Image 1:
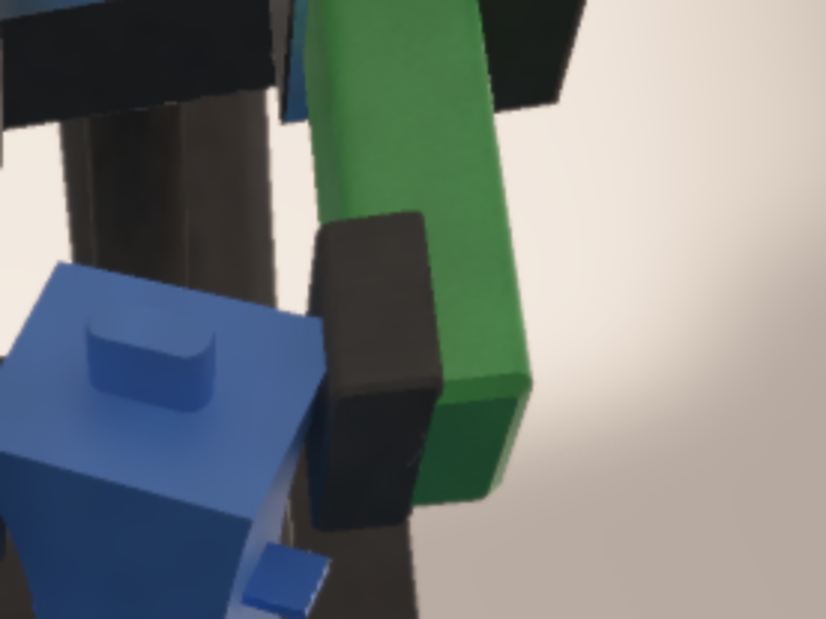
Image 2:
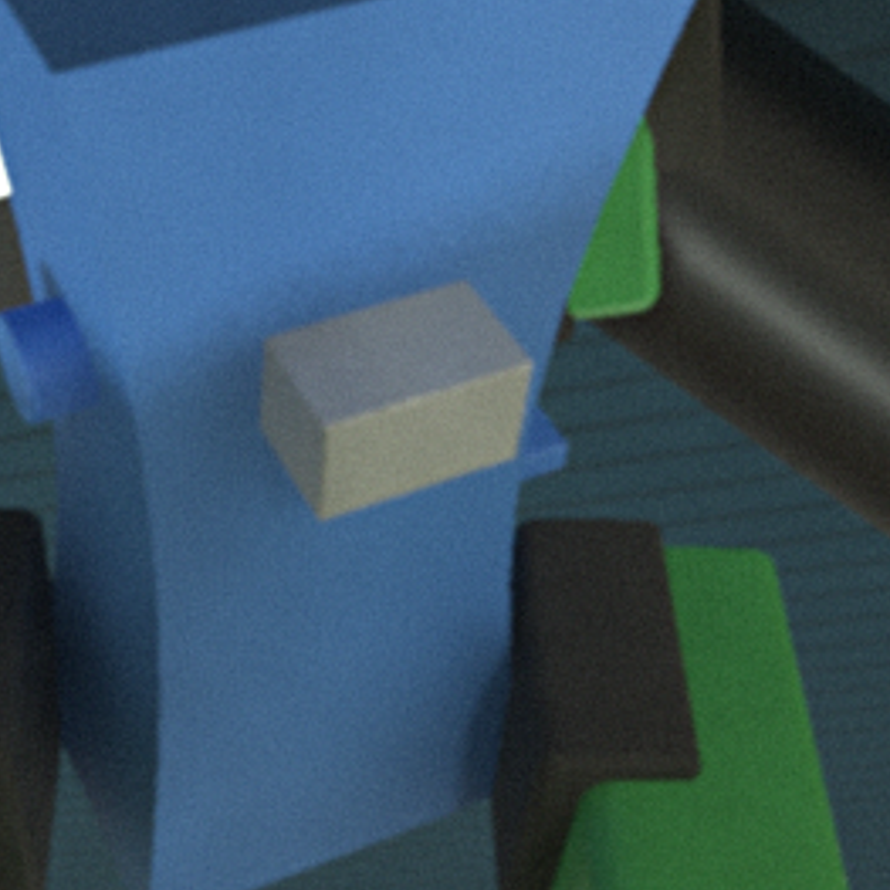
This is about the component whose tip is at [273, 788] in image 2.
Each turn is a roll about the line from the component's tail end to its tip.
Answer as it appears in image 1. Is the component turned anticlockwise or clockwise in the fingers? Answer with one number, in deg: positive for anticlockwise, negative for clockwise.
-25
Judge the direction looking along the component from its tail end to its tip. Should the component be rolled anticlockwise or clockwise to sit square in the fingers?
clockwise
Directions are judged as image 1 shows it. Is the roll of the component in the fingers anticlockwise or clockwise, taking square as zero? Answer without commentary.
clockwise
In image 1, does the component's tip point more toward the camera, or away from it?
toward
